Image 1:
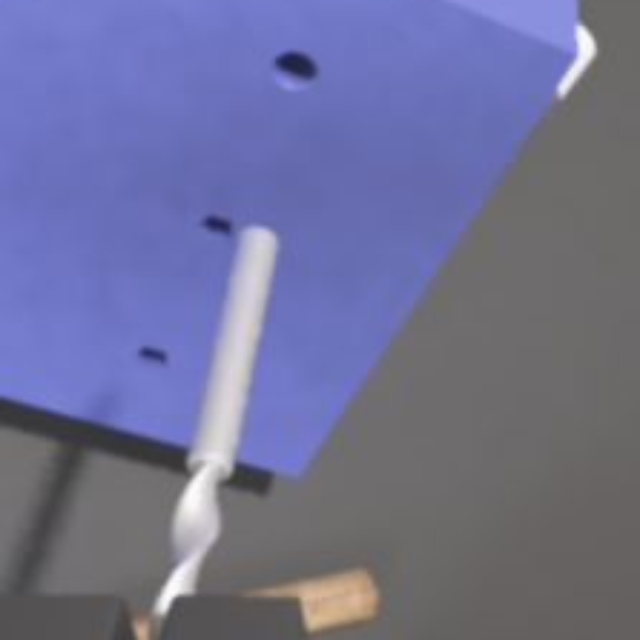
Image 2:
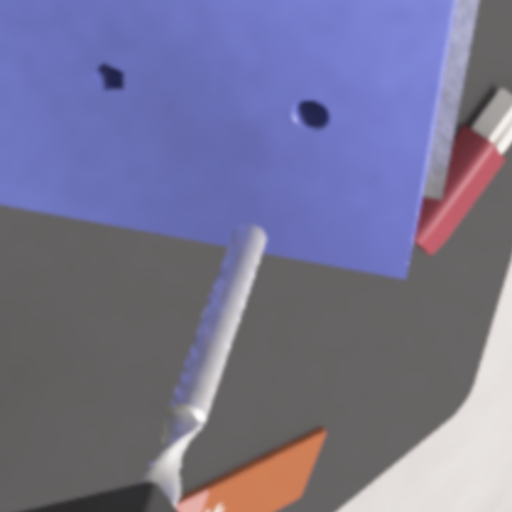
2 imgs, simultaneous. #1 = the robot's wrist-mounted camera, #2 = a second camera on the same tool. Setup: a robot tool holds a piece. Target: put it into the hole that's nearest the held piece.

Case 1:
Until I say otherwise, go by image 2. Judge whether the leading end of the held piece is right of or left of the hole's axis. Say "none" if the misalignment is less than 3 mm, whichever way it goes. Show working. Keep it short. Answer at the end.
Leading end at [250, 234], hole at [310, 115]
Gap along the axis ≈ 23.3 mm
Pushed straight in, it lands at [293, 109]
Its miss has a component of 18.8 px left
Scale that way ≈ 8.07 px/mm
Offset = 18.8 / 8.07 = 2.3 mm
=> none

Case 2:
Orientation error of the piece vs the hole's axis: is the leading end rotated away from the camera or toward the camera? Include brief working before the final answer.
Leading end at [250, 234]
30 mm back along its center line: [177, 439]
If it were straight, that would be at [177, 447]
The difference has a component of 6.9 px toward the camera
At about 6.19 px/mm, that's 6.9 / 6.19 = 1.1 mm
Its rear end leans asin(1.1 / 30) = 2° that way, so its leading end points away from the camera
=> Away

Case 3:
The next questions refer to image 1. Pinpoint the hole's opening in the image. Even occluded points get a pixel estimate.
[294, 70]

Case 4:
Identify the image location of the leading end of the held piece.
[258, 239]

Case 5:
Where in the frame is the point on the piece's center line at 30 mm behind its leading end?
[202, 495]

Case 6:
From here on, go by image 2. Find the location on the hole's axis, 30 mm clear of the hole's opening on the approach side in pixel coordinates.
[257, 282]

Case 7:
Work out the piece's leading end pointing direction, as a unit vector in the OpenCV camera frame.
[0.10, -0.67, 0.74]

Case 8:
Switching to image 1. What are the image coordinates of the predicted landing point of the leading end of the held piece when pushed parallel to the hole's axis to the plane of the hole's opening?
[283, 85]
